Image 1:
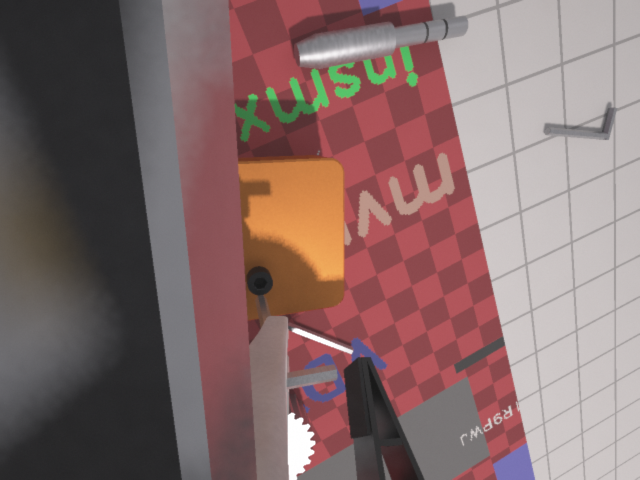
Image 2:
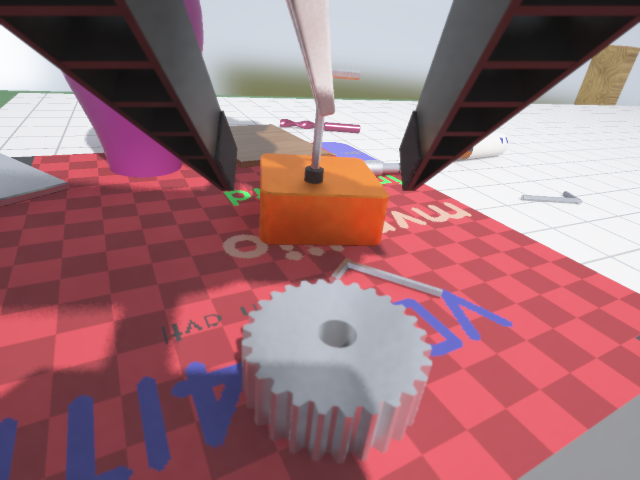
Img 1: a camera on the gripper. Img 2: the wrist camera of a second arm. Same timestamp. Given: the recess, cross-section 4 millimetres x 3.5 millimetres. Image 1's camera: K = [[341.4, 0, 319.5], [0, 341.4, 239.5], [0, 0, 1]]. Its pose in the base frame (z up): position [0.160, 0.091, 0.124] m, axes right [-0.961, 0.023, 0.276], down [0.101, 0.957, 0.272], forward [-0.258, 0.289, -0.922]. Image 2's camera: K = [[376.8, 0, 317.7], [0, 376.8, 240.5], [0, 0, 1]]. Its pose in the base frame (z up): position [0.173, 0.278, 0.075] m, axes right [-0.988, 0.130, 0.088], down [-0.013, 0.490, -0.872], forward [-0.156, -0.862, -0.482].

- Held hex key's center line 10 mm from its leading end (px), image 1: (264, 317)
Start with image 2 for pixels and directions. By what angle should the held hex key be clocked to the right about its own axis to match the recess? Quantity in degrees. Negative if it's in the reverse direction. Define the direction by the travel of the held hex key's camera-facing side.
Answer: 2
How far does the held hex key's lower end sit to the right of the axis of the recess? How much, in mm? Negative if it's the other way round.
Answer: 0
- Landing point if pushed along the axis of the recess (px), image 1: (260, 297)
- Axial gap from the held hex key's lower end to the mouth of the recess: 2 mm
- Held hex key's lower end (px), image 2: (315, 168)
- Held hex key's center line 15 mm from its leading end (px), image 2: (318, 130)
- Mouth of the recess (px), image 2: (314, 168)
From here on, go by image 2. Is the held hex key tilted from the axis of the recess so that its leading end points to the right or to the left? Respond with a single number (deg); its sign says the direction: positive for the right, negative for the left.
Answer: 0
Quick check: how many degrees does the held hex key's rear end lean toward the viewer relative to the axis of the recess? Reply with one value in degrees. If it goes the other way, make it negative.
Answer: 4
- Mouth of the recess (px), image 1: (260, 283)
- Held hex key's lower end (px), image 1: (260, 299)
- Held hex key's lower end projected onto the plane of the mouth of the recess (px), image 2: (314, 172)
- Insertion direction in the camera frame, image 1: [-0.28, -0.27, 0.92]
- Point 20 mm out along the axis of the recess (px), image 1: (269, 315)
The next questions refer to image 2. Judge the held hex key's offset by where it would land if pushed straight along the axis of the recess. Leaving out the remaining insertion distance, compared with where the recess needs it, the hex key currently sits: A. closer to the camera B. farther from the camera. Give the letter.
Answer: A
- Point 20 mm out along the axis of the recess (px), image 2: (319, 117)
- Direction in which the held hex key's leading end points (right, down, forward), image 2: [-0.09, 0.83, 0.55]
